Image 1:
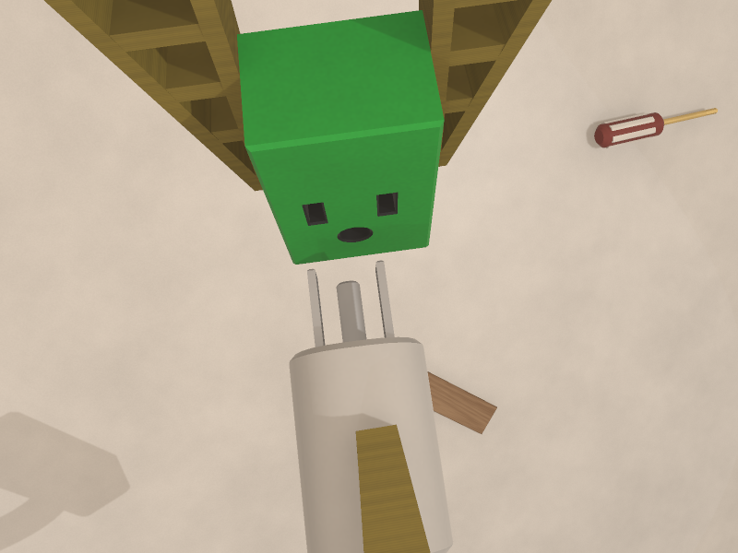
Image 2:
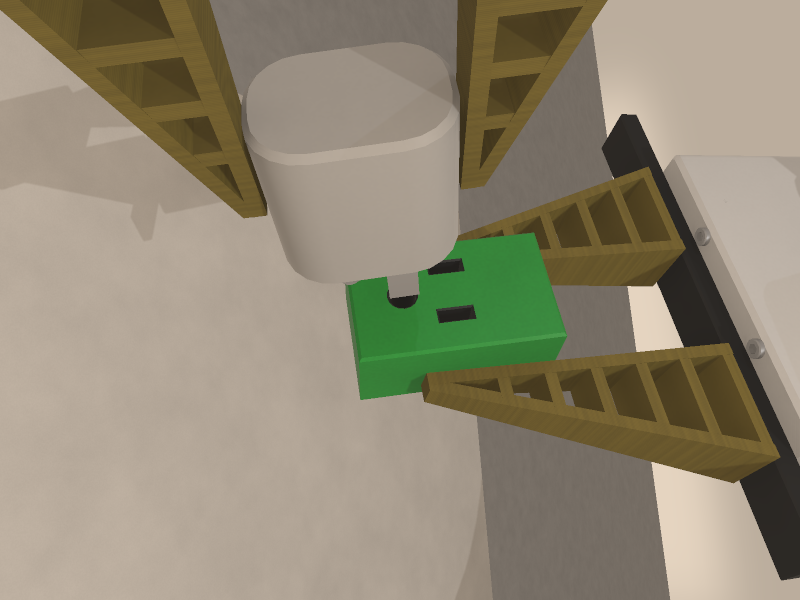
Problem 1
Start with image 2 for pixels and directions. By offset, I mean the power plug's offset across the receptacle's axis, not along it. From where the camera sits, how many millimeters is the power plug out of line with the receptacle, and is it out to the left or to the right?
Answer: 12 mm, to the left

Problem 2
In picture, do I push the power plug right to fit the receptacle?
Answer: Yes

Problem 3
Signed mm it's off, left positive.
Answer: 12 mm

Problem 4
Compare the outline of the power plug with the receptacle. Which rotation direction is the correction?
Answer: Counterclockwise

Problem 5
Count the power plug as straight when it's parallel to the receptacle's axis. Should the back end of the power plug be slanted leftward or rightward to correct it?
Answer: It should be slanted rightward.

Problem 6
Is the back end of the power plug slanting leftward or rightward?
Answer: It slants leftward.

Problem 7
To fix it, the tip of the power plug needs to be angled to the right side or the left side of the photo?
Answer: It needs to be angled to the left side.
